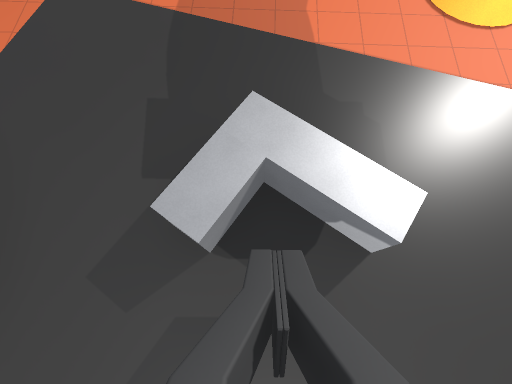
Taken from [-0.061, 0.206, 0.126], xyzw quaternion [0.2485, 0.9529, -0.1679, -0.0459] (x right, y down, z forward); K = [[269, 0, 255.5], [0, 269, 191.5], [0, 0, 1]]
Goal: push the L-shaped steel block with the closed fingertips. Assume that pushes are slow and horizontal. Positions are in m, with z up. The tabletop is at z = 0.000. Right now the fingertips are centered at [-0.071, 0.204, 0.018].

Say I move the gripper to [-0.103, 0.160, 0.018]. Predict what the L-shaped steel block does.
It slides, and turns counterclockwise by about 25° (seen from above).

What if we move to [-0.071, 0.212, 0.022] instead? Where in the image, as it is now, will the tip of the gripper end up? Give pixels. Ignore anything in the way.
[285, 289]
